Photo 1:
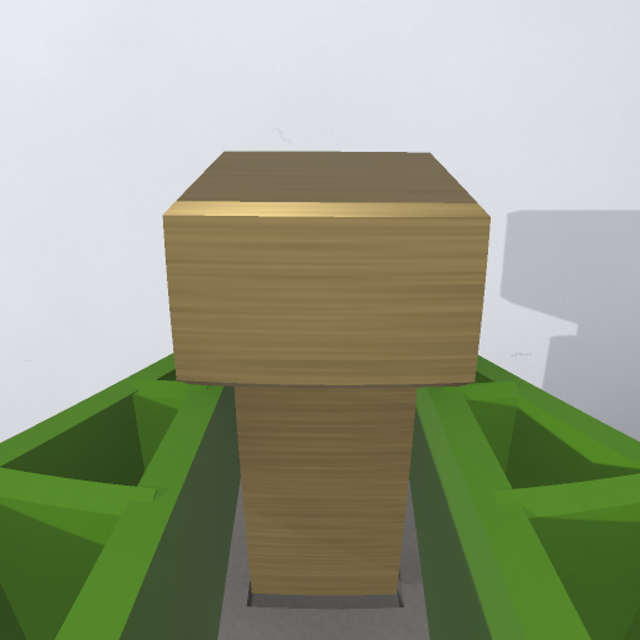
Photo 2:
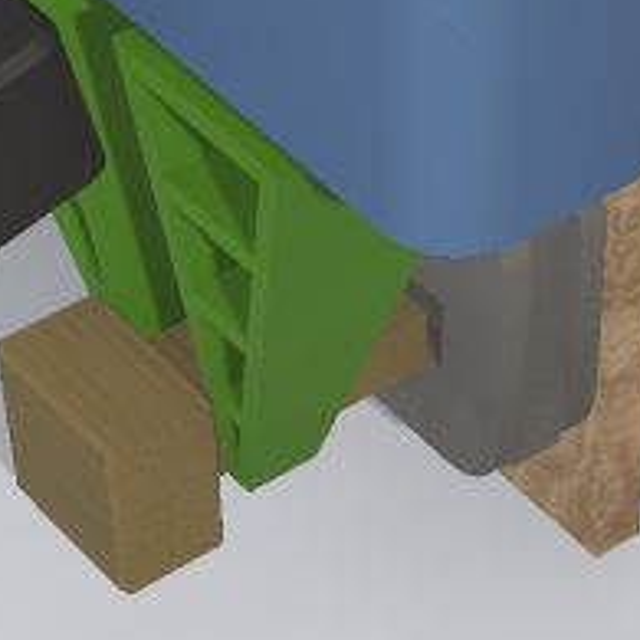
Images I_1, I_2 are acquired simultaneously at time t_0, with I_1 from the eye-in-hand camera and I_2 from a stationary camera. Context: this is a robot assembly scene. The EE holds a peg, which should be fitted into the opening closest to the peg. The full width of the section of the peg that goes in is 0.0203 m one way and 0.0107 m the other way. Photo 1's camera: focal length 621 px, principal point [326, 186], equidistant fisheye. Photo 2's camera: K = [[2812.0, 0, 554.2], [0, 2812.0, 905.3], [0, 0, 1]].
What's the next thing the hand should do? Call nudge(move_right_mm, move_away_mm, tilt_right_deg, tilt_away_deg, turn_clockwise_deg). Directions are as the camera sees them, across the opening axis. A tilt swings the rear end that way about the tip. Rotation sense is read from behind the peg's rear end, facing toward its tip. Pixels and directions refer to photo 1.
nudge(0.2, 0.3, 0, 0, 0)
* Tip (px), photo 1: [324, 569]
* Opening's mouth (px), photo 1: [325, 577]
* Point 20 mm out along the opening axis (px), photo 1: [326, 481]
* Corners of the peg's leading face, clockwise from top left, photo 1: [258, 542], [390, 543], [396, 594], [251, 593]
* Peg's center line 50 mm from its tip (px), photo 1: [326, 253]
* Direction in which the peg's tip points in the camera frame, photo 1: [-0.01, 0.98, 0.22]
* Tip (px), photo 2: [384, 302]
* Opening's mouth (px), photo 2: [395, 296]
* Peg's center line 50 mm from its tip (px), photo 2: [111, 445]
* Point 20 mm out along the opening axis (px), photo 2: [290, 352]
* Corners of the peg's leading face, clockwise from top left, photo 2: [342, 239], [426, 311], [426, 365], [344, 293]
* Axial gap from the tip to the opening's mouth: 2.4 mm
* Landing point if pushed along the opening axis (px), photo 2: [396, 296]
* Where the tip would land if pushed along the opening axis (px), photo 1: [324, 578]
